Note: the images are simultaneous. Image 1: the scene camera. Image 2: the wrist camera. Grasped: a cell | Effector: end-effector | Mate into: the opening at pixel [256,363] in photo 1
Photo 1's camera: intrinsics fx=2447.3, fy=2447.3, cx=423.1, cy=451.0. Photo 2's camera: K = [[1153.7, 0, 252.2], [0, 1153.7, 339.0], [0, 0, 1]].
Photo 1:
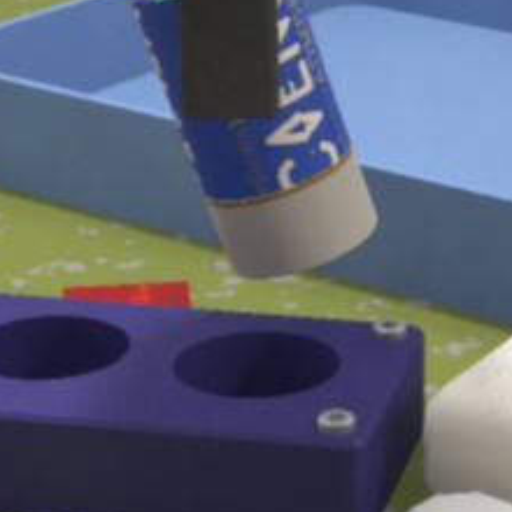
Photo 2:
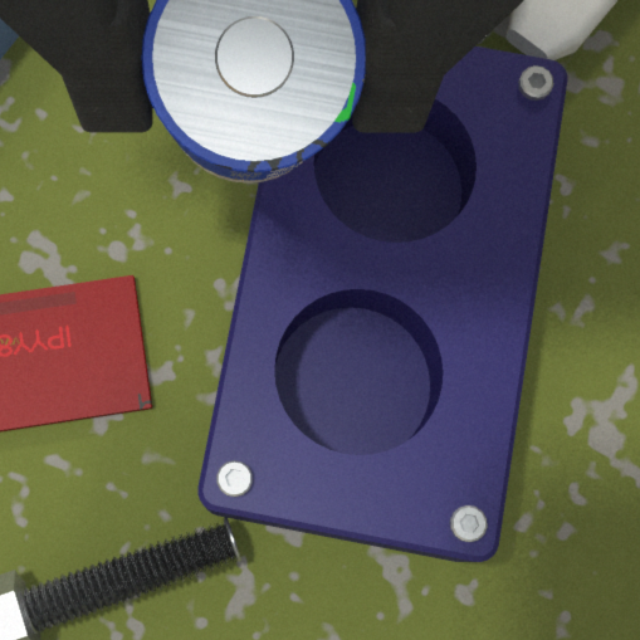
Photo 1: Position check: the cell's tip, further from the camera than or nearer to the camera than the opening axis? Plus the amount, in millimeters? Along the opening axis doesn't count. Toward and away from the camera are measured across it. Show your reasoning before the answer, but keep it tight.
Photo 1: bottom at [304, 244], opening at [256, 363]
Photo 2: bottom at [248, 100], opening at [395, 164]
Let g be the gap along the axis, d the offset away from photo 1's camera, and s the offset to the right in photo 1
s ≈ 8.5 mm
In photo 1 it looks 19.9 mm out along the axis: 0.92 g + 0.4 d = 19.9
In photo 2 it looks -25.3 mm across the axis (right is positive): -0.91 d - 0.41 s = -25.3
Solving: g = 11.2 mm, d = 24.0 mm
Answer: further, 24.0 mm
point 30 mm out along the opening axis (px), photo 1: [250, 188]
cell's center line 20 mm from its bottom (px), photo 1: [265, 136]
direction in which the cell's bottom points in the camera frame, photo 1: [0.30, 0.85, 0.42]
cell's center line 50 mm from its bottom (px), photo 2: [254, 58]
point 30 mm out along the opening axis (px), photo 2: [420, 91]
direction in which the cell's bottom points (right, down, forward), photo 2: [-0.02, -0.11, 0.99]
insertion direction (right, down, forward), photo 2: [0.00, 0.19, 0.98]
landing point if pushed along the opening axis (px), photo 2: [248, 126]
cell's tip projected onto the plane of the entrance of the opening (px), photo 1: [306, 306]
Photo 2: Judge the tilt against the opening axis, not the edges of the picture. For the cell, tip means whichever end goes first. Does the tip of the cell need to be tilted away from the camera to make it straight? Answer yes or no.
no
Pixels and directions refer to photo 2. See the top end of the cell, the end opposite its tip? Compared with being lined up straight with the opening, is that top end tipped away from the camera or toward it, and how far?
Toward the camera, 17 degrees.
